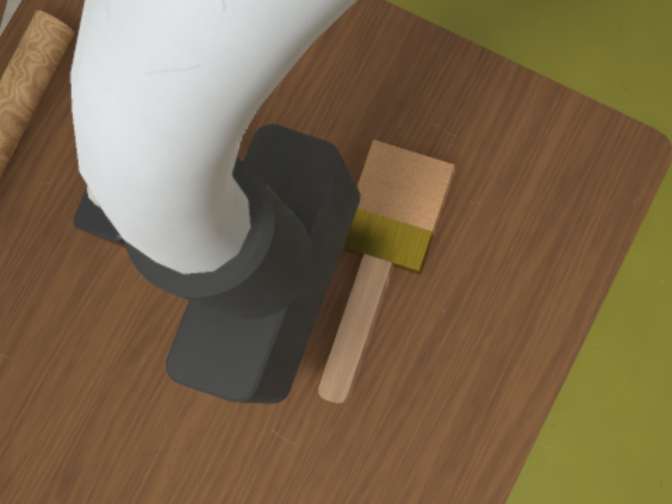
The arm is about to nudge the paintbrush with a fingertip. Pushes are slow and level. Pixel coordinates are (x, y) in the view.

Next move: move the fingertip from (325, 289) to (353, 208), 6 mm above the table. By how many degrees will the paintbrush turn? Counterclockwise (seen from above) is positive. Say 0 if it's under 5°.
-18
